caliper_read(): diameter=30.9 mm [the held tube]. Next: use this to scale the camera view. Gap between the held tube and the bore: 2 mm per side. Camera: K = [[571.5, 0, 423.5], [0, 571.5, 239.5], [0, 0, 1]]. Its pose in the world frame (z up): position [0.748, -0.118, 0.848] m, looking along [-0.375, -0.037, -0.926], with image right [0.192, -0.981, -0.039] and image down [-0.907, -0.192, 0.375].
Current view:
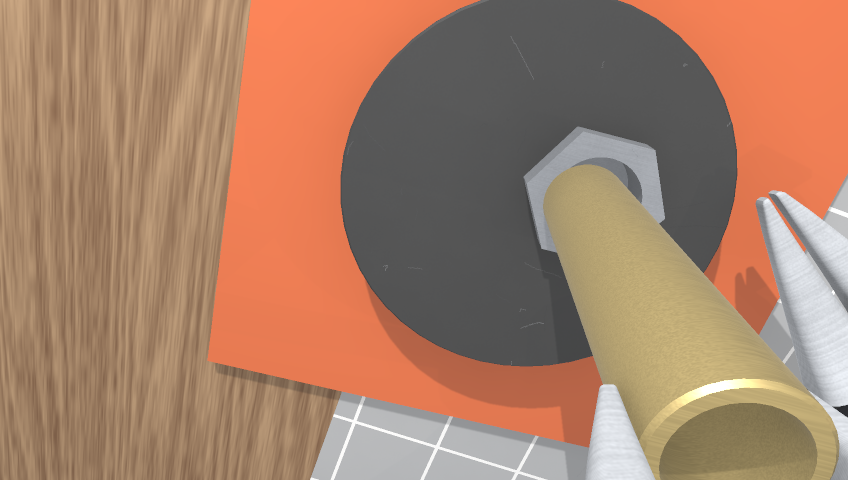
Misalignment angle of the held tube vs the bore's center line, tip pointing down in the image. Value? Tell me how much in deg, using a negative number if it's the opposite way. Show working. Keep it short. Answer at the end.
Tip at (584, 204)
50 mm back along its center line: (613, 254)
If it were straight, that would be at (621, 257)
The difference has a component of 2.5 px up in the image
At about 3.1 px/mm, that's 2.5 / 3.1 = 0.8 mm
Its tail end leans asin(0.8 / 50) = 1° that way, so its tip points down in the image
=> 1
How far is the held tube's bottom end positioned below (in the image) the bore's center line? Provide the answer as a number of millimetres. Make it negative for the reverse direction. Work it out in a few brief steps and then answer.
Tip at (584, 204), bore at (596, 201)
Gap along the axis ≈ 5.0 mm
Pushed straight in, it lands at (581, 200)
Its miss has a component of 0.8 px up in the image
Scale that way ≈ 2.48 px/mm
Offset = 0.8 / 2.48 = 0.3 mm
=> -0.3
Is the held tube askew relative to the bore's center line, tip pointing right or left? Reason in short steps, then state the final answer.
Tip at (584, 204)
50 mm back along its center line: (613, 254)
If it were straight, that would be at (621, 257)
The difference has a component of 7.8 px left
At about 3.39 px/mm, that's 7.8 / 3.39 = 2.3 mm
Its tail end leans asin(2.3 / 50) = 3° that way, so its tip points right
=> right
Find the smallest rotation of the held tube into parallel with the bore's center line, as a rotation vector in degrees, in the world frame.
[3, 0, 0]
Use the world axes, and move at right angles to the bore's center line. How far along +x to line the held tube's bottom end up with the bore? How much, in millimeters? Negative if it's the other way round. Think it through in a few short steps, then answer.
Move right ≈ 5.7 mm, along [0.19, -0.98, 0.00]
Move down in the image ≈ 0.3 mm, along [-0.98, -0.19, 0.00]
x: 5.7 × 0.19 + 0.3 × -0.98 = 0.8 mm
=> 0.8
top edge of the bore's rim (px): (601, 157)
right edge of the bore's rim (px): (641, 201)
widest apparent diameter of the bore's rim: 93 px
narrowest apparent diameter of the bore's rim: 83 px
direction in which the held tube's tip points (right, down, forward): [0.08, -0.36, 0.93]
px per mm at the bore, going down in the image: 2.5
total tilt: 3 degrees
